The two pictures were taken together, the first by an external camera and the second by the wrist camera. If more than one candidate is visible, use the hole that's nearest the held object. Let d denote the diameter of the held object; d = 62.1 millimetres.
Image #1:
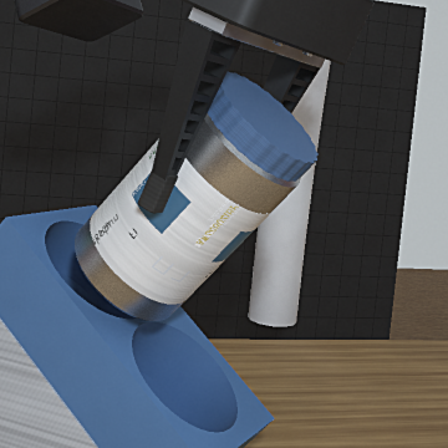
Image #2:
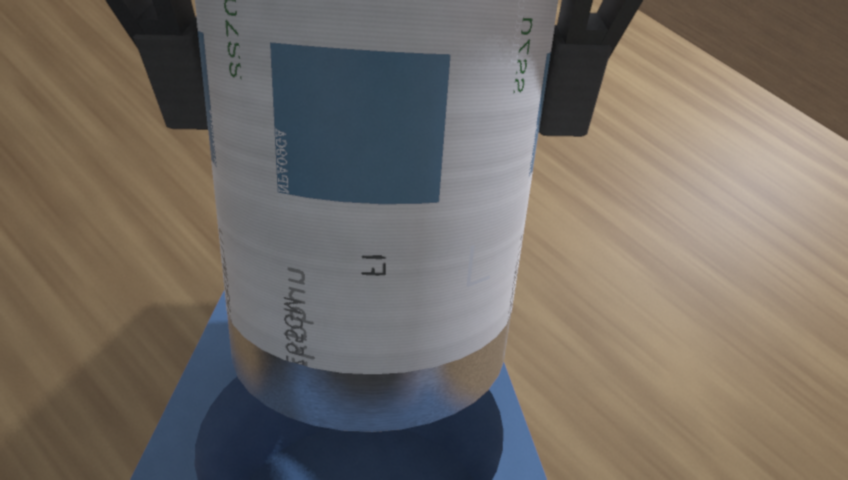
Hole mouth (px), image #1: (98, 268)
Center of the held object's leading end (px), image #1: (123, 273)
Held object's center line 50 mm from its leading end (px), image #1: (186, 206)
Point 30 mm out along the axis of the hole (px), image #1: (134, 228)
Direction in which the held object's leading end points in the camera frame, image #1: [-0.63, 0.69, 0.35]
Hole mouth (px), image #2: (354, 417)
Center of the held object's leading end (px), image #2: (371, 341)
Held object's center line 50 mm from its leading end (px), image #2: (377, 129)
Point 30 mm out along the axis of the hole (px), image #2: (350, 301)
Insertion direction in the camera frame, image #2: [-0.03, 0.91, 0.42]
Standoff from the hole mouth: 11 mm
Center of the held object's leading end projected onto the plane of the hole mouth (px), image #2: (372, 379)
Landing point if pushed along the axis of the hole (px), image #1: (110, 288)
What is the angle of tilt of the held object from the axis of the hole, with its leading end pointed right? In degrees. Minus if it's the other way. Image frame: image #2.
-2
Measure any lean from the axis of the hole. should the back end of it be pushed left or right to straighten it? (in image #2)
left
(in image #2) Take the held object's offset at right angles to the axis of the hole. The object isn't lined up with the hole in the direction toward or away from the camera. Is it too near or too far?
Too far
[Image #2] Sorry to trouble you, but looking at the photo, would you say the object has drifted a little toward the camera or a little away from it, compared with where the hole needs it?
away
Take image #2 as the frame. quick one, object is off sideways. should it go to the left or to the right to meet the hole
to the left
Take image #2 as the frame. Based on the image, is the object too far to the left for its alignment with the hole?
No
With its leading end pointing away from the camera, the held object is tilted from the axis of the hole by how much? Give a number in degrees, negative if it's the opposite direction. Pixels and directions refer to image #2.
-1
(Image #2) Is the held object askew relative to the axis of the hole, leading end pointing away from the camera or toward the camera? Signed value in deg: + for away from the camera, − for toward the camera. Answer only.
-1
